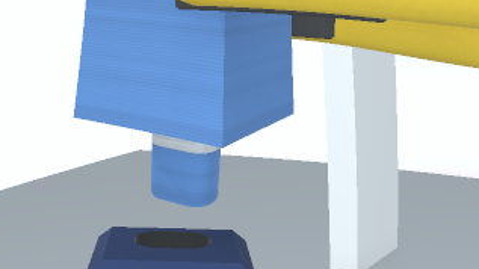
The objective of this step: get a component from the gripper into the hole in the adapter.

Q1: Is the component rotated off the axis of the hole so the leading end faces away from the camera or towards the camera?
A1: away

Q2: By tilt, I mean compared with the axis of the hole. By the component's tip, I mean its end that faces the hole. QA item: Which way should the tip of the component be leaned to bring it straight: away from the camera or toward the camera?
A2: The tip should be leaned 7° toward the camera.

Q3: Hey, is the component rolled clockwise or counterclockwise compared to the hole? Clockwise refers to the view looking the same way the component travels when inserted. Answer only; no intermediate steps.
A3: clockwise

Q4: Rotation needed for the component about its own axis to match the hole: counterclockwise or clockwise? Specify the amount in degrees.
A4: counterclockwise, 32°

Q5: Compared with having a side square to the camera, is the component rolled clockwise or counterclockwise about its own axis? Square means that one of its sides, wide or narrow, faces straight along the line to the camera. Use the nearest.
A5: clockwise

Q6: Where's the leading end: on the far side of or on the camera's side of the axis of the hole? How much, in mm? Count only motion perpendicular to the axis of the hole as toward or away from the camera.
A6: far side, 3.0 mm

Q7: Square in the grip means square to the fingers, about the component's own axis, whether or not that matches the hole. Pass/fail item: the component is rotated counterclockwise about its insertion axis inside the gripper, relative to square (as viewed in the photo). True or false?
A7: False

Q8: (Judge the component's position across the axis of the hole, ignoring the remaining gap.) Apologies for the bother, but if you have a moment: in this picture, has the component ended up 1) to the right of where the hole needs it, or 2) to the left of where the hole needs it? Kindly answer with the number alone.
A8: 1

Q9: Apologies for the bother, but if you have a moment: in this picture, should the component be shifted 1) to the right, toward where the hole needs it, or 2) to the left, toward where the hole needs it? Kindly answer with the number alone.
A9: 2

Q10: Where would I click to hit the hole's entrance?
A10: [172, 239]

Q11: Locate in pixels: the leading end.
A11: [184, 195]

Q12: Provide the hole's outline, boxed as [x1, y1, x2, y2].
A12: [134, 231, 210, 248]

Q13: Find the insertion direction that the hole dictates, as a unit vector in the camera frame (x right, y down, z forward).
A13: [-0.03, 0.92, 0.39]

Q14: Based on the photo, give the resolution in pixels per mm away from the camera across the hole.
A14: 2.1

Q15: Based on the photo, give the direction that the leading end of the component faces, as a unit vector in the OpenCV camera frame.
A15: [-0.03, 0.86, 0.50]

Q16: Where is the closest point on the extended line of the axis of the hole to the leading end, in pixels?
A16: [173, 200]

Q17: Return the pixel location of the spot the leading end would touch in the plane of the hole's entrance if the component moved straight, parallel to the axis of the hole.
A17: [182, 233]
